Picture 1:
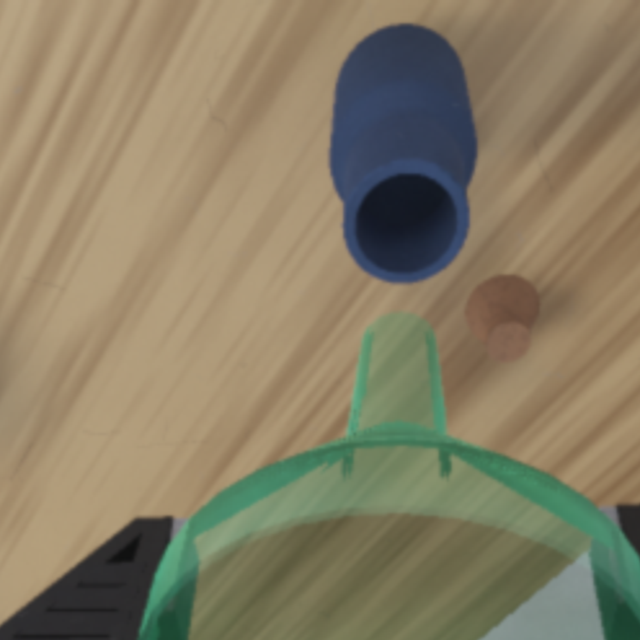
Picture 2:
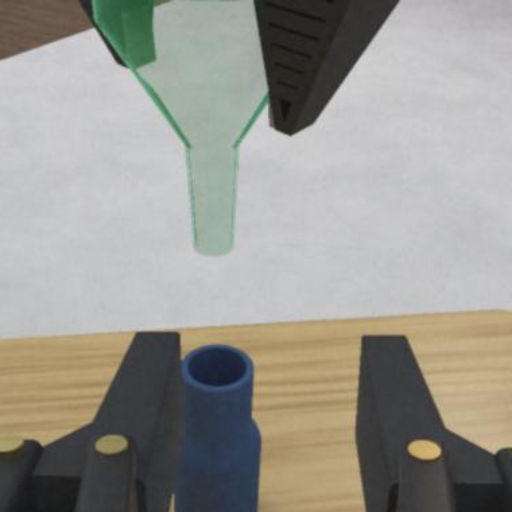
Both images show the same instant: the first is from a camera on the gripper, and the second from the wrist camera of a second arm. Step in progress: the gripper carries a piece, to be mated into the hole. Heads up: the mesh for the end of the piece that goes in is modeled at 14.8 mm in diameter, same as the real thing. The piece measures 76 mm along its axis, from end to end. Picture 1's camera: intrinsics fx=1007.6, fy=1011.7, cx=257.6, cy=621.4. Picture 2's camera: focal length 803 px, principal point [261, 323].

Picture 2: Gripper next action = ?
It's lined up and straight, so guide it straight in.

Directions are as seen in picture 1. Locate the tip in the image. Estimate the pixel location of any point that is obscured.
[398, 346]

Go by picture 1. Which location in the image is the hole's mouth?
[405, 225]

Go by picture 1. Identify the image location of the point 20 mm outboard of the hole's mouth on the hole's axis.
[408, 274]

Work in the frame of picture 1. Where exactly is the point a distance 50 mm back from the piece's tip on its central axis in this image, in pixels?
[394, 554]

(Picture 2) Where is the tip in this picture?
[213, 246]

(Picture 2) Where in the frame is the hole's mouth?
[217, 366]

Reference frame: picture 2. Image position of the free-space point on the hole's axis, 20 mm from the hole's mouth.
[217, 317]

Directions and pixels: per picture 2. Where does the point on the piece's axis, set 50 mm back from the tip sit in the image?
[210, 76]

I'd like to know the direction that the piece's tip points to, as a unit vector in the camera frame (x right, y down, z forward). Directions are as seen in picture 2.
[-0.02, 0.81, 0.59]

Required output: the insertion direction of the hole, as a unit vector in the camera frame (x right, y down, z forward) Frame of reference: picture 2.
[-0.04, 0.80, 0.60]

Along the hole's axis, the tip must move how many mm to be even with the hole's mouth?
45 mm

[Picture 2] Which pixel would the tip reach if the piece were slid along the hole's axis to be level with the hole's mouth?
[213, 363]

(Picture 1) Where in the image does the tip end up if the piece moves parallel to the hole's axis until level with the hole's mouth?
[395, 224]
